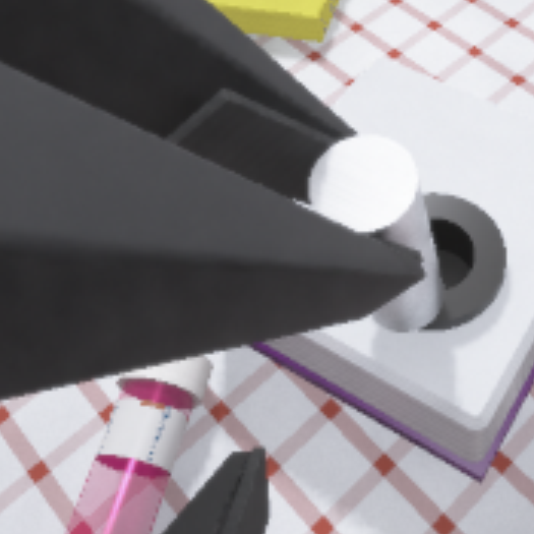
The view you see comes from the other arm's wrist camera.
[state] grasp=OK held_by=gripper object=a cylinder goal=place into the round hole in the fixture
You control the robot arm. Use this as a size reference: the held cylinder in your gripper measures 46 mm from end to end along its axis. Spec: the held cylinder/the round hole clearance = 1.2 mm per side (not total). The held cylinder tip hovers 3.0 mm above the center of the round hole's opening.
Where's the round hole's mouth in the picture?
(431, 253)
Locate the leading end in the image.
(404, 293)
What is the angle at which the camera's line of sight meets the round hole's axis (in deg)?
31°
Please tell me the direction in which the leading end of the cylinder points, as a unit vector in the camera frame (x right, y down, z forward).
[0.09, 0.46, 0.88]
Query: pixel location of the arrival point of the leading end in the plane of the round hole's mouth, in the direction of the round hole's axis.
(405, 300)
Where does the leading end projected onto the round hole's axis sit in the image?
(431, 246)
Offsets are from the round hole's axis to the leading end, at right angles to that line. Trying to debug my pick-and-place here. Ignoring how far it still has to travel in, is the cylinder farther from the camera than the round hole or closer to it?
Closer
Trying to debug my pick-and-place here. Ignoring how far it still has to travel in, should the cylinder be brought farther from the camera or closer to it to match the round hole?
Farther
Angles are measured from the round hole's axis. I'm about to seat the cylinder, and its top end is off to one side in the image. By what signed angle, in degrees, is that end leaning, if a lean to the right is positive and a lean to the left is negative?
-5°
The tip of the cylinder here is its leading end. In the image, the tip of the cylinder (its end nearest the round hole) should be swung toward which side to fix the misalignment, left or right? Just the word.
left
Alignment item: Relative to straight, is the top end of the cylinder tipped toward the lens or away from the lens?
The top end is tipped 7° toward the lens.
